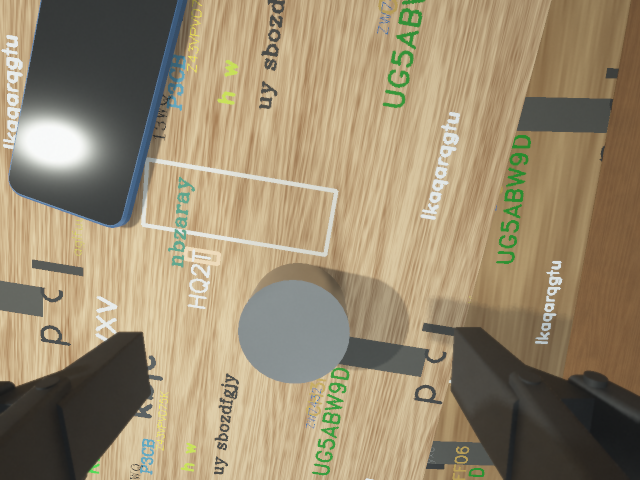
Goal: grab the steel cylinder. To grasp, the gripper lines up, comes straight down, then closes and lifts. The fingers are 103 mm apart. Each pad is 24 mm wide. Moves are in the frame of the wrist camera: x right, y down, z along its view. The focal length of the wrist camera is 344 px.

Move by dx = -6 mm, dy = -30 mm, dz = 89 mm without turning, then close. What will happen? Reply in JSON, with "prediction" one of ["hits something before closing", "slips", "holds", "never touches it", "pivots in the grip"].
{"prediction": "slips"}

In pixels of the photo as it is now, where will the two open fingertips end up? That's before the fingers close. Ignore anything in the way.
(211, 260) and (384, 257)

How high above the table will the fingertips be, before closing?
22 mm
